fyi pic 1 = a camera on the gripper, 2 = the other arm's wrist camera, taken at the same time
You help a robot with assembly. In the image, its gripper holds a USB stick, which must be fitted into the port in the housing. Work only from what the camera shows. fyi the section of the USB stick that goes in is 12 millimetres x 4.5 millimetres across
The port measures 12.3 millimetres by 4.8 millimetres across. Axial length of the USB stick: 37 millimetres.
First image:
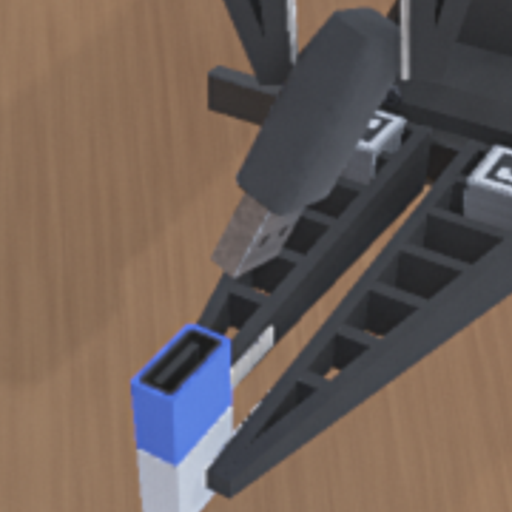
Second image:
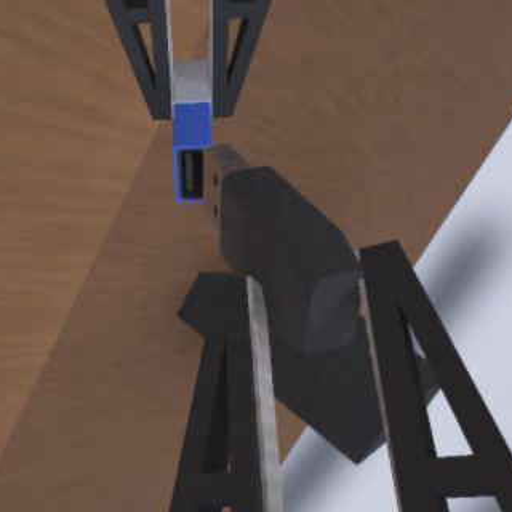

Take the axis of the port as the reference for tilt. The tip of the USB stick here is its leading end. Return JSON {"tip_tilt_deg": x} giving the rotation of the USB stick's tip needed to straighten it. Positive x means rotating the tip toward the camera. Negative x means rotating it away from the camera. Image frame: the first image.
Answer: {"tip_tilt_deg": -2}

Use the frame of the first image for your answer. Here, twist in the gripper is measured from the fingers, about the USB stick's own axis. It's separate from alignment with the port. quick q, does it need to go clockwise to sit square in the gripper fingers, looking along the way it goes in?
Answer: no

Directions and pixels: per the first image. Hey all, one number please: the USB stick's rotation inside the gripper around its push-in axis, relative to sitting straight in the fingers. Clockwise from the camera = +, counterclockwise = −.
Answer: 30°

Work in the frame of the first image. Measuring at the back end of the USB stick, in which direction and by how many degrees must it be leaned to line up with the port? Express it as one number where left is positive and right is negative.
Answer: +25°

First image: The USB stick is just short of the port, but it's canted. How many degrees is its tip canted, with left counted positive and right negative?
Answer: +25°

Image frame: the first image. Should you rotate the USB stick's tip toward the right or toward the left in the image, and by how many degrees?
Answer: Toward the right, 25°

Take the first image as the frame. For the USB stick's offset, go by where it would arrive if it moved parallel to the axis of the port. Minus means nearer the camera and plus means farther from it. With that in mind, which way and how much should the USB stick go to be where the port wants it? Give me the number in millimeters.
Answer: -7 mm

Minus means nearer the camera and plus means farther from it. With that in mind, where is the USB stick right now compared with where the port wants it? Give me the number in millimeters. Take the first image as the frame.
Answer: +7 mm

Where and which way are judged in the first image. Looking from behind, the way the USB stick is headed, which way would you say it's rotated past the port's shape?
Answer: Clockwise.

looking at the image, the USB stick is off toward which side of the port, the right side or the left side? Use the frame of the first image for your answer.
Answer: the right side

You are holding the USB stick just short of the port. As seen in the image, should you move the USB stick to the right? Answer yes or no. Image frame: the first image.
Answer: No
